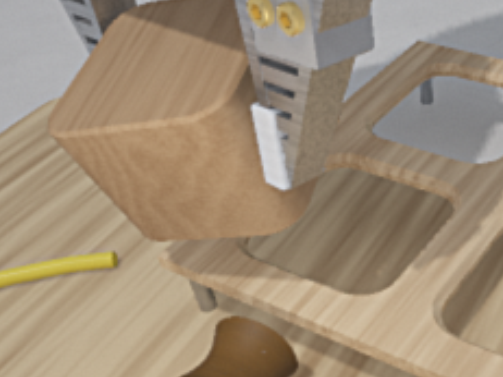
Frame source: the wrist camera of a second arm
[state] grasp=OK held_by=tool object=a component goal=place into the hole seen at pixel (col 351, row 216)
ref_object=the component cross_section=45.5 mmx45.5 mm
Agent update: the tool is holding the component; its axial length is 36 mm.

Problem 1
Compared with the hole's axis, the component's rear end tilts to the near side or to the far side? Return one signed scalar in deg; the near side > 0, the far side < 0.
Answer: 4
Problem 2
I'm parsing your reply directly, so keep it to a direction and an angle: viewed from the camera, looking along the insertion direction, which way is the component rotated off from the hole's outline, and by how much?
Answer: counterclockwise 18°
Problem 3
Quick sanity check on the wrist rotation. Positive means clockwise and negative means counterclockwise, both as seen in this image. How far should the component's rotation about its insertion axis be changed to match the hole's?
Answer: 18°
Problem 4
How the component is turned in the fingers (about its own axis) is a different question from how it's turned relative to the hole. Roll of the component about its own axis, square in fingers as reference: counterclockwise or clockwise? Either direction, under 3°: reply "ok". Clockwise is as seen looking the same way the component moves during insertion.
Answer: counterclockwise
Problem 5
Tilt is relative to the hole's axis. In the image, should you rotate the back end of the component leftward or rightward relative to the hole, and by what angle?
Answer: Rightward, 15°
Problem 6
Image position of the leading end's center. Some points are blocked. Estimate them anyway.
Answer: [244, 169]
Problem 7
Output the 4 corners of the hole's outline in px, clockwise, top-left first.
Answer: [228, 242], [332, 151], [466, 192], [374, 299]
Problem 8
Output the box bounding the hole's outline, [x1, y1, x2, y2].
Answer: [228, 151, 466, 299]
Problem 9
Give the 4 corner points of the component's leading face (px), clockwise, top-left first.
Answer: [201, 117], [345, 100], [298, 232], [137, 242]
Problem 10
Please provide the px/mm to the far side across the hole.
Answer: 2.3
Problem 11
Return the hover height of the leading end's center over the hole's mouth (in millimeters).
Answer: 21.3 mm
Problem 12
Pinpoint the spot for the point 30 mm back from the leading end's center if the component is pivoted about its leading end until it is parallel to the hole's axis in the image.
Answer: [213, 59]
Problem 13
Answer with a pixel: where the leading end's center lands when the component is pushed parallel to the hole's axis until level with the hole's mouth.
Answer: [262, 234]
